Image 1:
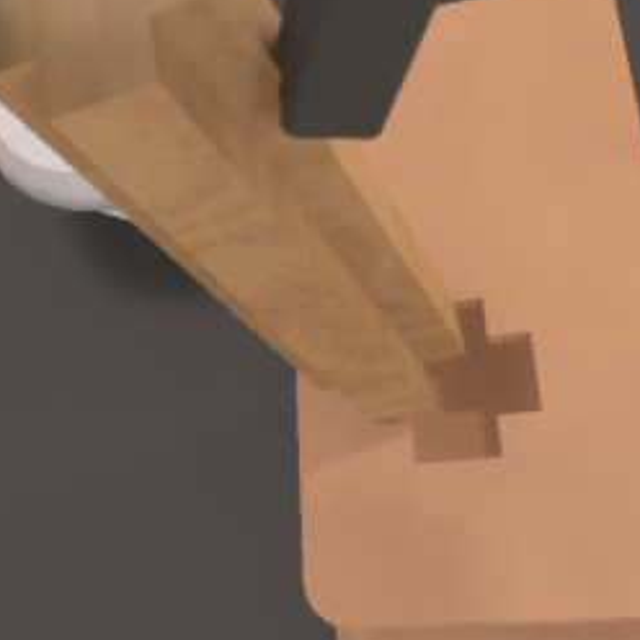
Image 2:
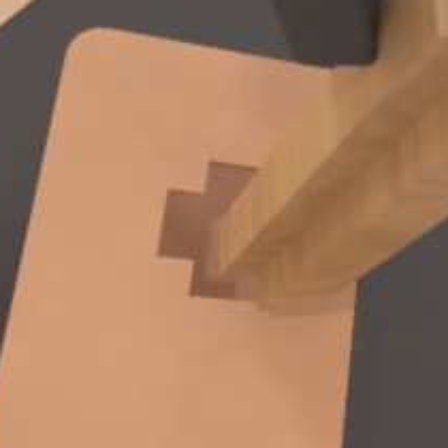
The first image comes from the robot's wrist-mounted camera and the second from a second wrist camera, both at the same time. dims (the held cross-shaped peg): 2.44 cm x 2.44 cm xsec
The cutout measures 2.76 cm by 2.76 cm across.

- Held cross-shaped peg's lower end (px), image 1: (385, 343)
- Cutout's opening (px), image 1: (449, 379)
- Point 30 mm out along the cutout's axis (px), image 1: (419, 309)
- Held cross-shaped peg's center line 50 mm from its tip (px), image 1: (289, 228)
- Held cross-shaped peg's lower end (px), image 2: (283, 248)
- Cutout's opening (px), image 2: (234, 230)
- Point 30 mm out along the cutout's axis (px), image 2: (258, 195)
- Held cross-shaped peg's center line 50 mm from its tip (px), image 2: (365, 169)
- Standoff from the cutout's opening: 8.2 mm
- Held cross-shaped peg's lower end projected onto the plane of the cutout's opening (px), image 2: (275, 256)
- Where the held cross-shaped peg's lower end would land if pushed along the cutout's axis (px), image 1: (394, 360)
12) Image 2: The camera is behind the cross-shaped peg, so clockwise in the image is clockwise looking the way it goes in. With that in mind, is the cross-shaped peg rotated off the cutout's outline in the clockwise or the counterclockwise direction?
It's rotated off in the counterclockwise direction.
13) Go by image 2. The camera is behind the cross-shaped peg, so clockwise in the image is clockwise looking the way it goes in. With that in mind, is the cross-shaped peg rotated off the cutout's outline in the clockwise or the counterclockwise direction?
It's rotated off in the counterclockwise direction.
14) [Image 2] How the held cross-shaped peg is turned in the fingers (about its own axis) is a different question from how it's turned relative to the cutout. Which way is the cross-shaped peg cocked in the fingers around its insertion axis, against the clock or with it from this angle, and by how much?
Against the clock, 8°
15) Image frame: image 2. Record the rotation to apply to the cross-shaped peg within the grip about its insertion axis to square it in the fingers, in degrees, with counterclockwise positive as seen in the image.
-8°
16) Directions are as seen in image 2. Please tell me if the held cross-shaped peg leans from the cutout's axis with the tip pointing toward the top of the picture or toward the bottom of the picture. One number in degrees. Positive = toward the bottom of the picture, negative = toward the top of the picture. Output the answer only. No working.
3
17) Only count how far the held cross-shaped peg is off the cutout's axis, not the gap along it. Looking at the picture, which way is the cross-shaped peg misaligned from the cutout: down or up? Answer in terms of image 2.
Down
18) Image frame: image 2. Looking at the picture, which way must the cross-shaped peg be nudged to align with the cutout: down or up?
Up
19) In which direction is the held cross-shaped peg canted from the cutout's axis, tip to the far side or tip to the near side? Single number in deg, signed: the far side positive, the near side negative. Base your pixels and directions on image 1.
2
